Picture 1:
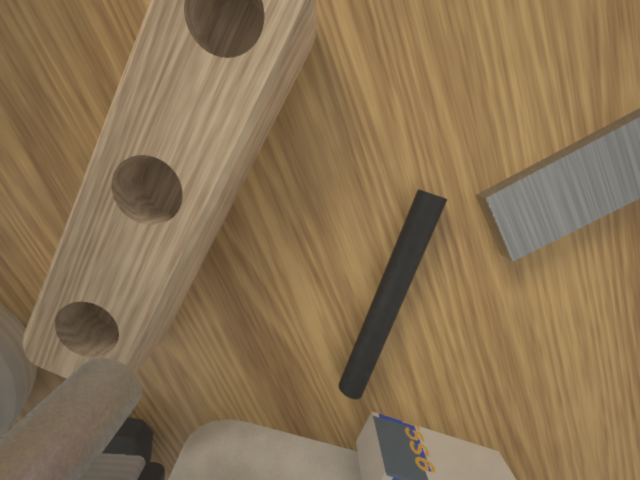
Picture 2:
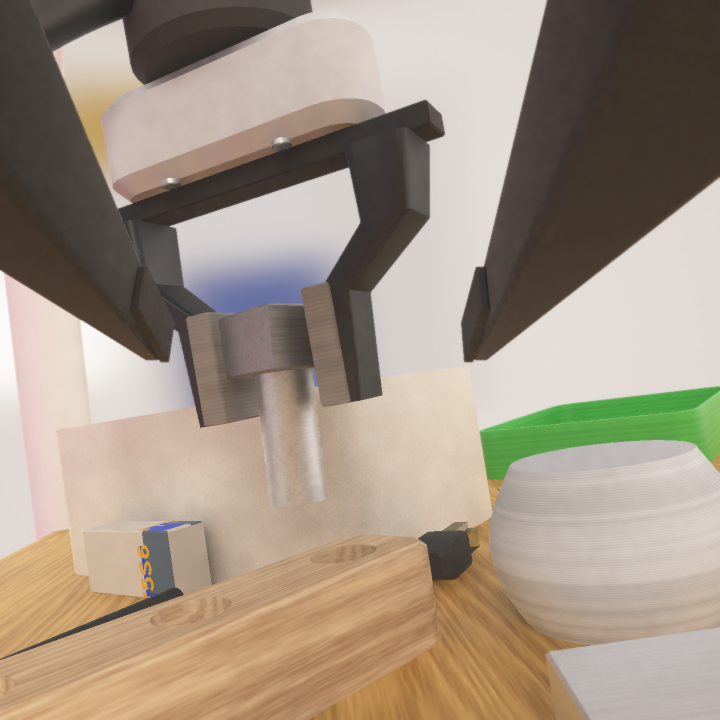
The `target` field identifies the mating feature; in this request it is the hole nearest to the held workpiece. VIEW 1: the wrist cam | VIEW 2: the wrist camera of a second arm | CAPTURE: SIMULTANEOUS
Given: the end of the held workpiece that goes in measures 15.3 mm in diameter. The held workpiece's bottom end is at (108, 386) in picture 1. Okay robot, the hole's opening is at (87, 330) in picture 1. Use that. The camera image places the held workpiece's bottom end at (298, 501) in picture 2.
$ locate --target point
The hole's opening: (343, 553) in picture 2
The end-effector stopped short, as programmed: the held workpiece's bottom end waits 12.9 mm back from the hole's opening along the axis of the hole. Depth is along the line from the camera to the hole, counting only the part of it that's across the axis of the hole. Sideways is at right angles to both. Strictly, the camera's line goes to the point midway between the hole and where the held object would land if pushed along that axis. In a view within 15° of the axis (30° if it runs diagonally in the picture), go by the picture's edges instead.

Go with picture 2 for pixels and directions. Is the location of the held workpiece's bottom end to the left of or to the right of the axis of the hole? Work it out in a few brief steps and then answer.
Leading end at (298, 501), hole at (343, 553)
Gap along the axis ≈ 12.9 mm
Pushed straight in, it lands at (306, 550)
Its miss has a component of 36.0 px to the left
Scale that way ≈ 3.95 px/mm
Offset = 36.0 / 3.95 = 9.1 mm
Final answer: left
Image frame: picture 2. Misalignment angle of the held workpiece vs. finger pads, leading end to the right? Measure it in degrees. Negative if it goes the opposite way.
-2
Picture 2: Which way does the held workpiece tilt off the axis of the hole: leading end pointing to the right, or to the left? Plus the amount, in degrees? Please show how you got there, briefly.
Leading end at (298, 501)
50 mm back along its center line: (276, 313)
If it were straight, that would be at (270, 313)
The difference has a component of 5.8 px to the right
At about 3.78 px/mm, that's 5.8 / 3.78 = 1.5 mm
Its back end leans asin(1.5 / 50) = 2° that way, so its leading end points to the left
Final answer: left, 2°
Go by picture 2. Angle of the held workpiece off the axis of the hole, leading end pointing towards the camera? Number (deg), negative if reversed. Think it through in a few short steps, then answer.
If it were straight, the held workpiece would be seen about 82° from end-on
It's seen about 82° from end-on
Its back end leans 82 - 82 = 0°
Final answer: 0
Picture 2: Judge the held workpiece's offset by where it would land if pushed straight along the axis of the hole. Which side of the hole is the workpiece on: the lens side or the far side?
the far side
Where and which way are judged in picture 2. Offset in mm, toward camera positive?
-11.1 mm
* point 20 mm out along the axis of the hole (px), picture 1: (18, 382)
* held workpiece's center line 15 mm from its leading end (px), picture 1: (56, 444)
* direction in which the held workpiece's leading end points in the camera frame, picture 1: [0.01, -0.28, 0.96]
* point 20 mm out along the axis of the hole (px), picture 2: (330, 473)
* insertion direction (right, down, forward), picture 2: [0.15, 0.99, -0.04]
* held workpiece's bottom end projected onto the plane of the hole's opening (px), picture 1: (138, 352)
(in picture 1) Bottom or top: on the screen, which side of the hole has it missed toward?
bottom
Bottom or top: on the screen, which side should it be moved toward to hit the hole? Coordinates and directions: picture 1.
top
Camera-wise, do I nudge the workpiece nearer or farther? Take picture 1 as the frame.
farther
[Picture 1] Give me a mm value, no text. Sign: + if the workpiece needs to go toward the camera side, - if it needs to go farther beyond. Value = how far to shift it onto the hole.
-4.8
